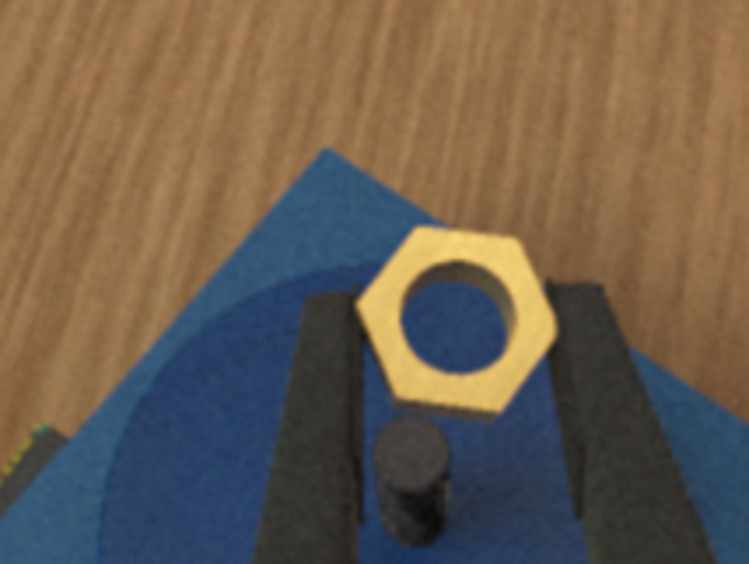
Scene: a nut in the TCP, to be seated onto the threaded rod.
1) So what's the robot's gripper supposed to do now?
Tilt the nut's top 3.1° to the left and 9.4° away from the viewer, pivoting on its lower end. Shift the nut 5 mm to the left and 1 mm toward the viewer. Then slide it straight on.
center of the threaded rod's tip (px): [411, 451]
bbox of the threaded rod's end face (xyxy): [372, 414, 450, 490]
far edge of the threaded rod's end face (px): [411, 414]
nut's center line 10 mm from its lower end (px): [457, 317]
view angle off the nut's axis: 11.9°
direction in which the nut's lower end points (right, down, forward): [0.04, 0.31, 0.95]
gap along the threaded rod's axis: 47 mm
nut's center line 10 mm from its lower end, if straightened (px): [452, 302]
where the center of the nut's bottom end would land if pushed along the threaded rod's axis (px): [447, 447]
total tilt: 9.9°
